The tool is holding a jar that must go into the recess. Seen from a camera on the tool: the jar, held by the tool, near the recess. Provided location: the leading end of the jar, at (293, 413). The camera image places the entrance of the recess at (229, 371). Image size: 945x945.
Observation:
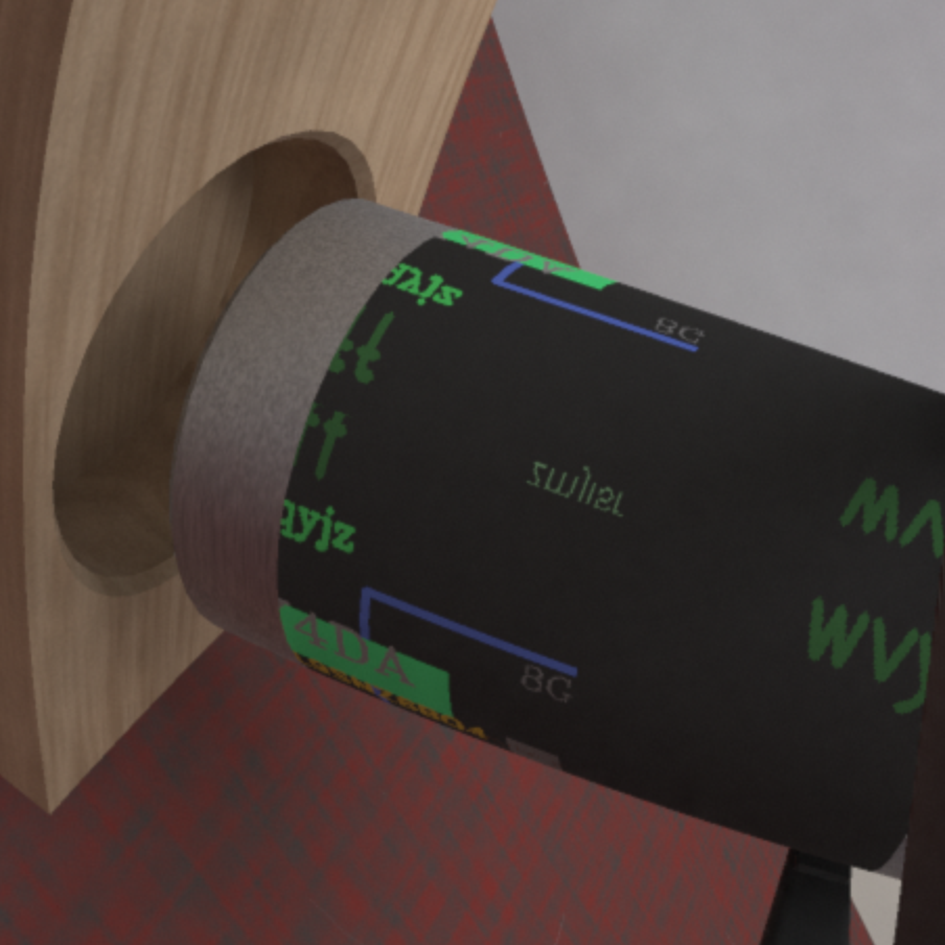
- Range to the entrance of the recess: 16.2 cm

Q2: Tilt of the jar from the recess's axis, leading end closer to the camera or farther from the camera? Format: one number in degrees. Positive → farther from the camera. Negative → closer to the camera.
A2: 5
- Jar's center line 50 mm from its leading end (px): (616, 534)
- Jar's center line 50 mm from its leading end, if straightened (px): (594, 592)

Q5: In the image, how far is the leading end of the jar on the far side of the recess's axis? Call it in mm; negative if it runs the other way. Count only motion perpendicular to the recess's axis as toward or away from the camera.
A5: 2

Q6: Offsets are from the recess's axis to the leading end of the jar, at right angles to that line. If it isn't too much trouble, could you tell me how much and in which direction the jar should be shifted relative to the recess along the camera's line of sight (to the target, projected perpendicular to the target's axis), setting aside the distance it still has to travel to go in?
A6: 2 mm toward the camera
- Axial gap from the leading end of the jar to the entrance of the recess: 12 mm
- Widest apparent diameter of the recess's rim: 489 px
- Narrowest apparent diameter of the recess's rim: 215 px
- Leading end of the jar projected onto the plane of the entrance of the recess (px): (233, 374)
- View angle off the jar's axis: 63°

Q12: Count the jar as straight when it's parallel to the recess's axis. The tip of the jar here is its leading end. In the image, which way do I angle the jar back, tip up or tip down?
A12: Tip up

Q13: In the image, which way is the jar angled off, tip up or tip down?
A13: Tip down
